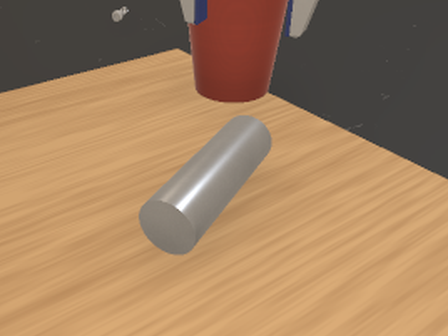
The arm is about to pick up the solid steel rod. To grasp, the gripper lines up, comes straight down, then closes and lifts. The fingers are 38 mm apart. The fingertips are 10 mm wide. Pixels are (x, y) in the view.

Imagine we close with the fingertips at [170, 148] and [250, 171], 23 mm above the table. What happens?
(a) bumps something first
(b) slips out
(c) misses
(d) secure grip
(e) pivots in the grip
b
